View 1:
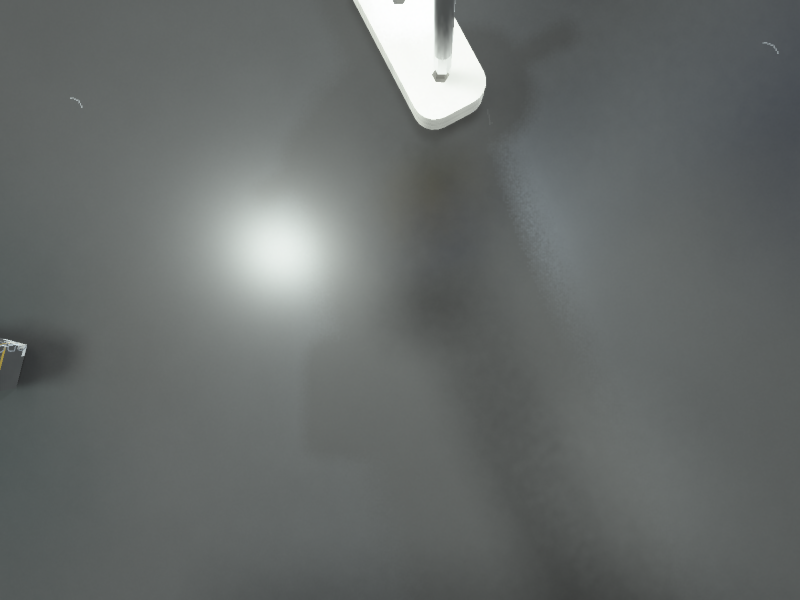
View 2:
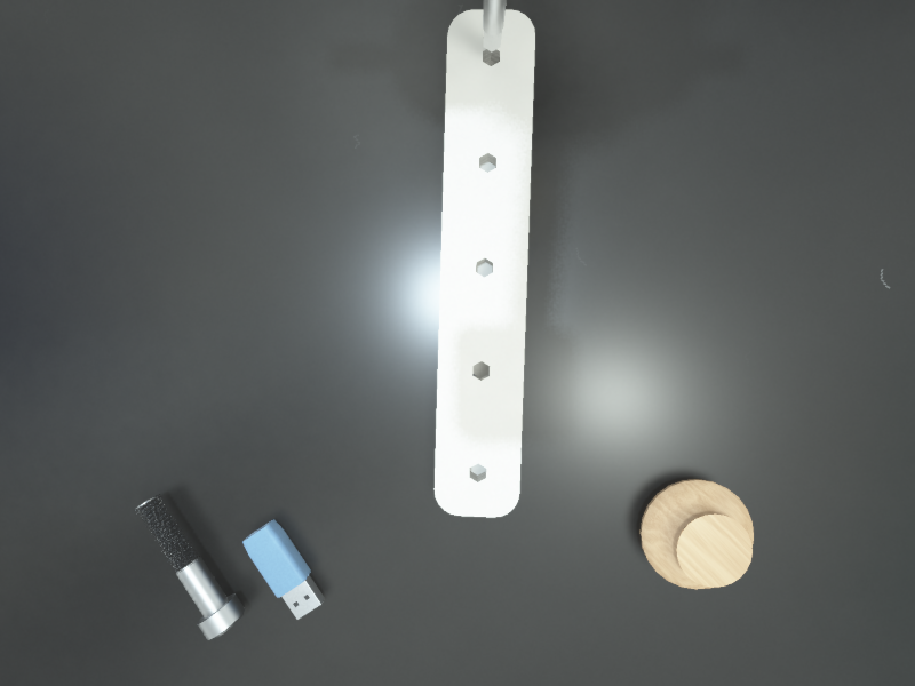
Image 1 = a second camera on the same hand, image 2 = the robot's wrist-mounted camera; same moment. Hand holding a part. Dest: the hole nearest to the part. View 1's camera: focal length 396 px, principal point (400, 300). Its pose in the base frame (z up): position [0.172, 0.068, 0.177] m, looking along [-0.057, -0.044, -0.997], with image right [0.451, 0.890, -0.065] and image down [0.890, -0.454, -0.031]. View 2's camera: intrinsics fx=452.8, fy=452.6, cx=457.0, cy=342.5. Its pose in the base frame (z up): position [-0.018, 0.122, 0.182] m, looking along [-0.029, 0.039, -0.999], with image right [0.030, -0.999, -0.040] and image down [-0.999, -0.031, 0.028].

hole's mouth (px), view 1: (440, 74)
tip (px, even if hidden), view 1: (442, 67)
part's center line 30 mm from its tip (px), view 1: (444, 10)
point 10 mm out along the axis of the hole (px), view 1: (441, 59)
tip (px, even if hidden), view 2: (491, 42)
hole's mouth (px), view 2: (491, 56)
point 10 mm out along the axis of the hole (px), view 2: (492, 39)
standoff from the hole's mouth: 6.5 mm
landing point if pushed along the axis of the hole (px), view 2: (491, 53)
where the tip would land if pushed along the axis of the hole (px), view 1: (441, 76)
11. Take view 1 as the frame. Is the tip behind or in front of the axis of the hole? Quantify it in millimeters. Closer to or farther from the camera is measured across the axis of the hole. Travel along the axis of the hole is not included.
in front, 0.9 mm
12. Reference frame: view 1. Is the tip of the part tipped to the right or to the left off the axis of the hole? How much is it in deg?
right, 1°
